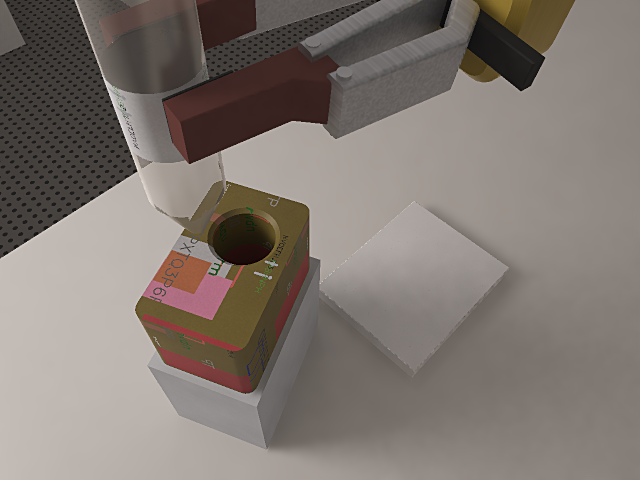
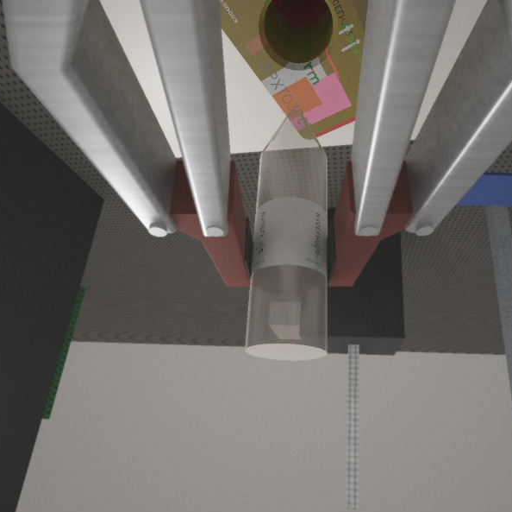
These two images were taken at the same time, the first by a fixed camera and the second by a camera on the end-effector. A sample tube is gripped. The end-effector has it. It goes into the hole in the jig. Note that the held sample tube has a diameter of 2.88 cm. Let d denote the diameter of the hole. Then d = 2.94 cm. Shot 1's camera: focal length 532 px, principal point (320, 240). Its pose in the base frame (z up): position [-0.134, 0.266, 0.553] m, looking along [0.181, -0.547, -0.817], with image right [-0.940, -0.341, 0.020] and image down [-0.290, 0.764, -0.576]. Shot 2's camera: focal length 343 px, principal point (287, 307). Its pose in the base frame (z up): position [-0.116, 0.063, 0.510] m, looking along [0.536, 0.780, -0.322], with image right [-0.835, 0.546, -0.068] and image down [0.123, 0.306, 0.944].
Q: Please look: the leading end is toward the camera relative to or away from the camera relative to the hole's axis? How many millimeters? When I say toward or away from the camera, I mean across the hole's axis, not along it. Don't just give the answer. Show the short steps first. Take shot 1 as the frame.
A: Shot 1: leading end at (197, 226), hole at (243, 235)
Shot 2: leading end at (295, 116), hole at (298, 31)
Let g be the gap along the axis, d the offset away from shot 1's camera, and s the offset to the right in shot 1
s ≈ -18.6 mm
In shot 1 it looks 6.8 mm out along the axis: 0.59 g + 0.81 d + 0.05 s = 6.8
In shot 2 it looks 29.9 mm out along the axis: 0.54 g - 0.25 d - 0.81 s = 29.9
Solving: g = 23.8 mm, d = -7.8 mm
=> Toward, 7.8 mm
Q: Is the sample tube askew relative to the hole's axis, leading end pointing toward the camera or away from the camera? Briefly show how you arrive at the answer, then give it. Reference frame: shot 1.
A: If it were straight, the sample tube would be seen about 38° from end-on
It's seen about 36° from end-on
Its back end leans 38 - 36 = 2° toward the camera, so its leading end points away from the camera
=> Away
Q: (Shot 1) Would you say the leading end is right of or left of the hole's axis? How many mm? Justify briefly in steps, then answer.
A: Leading end at (197, 226), hole at (243, 235)
Gap along the axis ≈ 24.1 mm
Pushed straight in, it lands at (206, 258)
Its miss has a component of 41.6 px left
Scale that way ≈ 2.24 px/mm
Offset = 41.6 / 2.24 = 18.6 mm
=> Left, 18.6 mm
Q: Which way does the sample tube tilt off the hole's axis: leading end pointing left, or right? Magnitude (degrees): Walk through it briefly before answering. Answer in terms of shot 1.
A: Leading end at (197, 226)
50 mm back along its center line: (174, 139)
If it were straight, that would be at (171, 136)
The difference has a component of 1.8 px right
At about 3.1 px/mm, that's 1.8 / 3.1 = 0.6 mm
Its back end leans asin(0.6 / 50) = 1° that way, so its leading end points left
=> Left, 1 deg
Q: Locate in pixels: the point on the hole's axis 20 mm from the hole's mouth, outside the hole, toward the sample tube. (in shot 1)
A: (239, 208)
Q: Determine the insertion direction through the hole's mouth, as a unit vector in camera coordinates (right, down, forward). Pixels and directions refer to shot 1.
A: [-0.02, 0.58, 0.82]
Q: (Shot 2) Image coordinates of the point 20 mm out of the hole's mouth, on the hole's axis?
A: (295, 65)
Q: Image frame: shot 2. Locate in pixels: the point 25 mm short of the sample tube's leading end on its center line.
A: (293, 160)
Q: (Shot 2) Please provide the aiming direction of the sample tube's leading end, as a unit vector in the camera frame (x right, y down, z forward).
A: [0.04, -0.95, 0.32]
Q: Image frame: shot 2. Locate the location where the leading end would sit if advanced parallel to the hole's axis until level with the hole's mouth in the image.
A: (298, 77)
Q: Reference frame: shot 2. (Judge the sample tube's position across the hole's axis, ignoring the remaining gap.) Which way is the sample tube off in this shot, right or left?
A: It's off to the right.
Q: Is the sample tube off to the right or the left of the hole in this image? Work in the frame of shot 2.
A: The right
